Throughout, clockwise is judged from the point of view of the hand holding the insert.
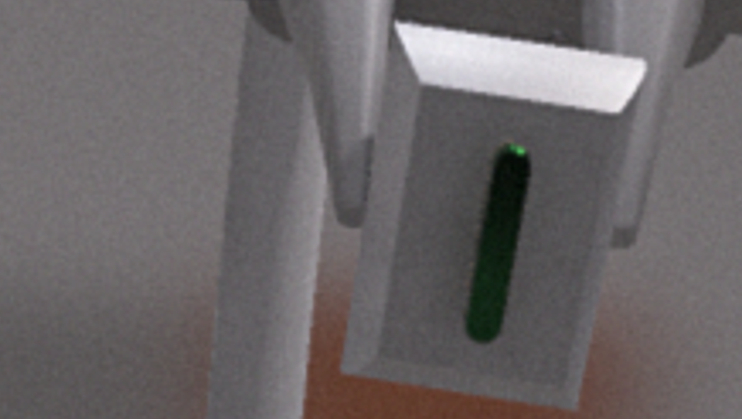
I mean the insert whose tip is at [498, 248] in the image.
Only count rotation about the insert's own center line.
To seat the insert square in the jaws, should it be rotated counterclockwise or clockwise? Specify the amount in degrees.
Clockwise, 4°
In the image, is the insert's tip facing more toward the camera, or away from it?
Toward
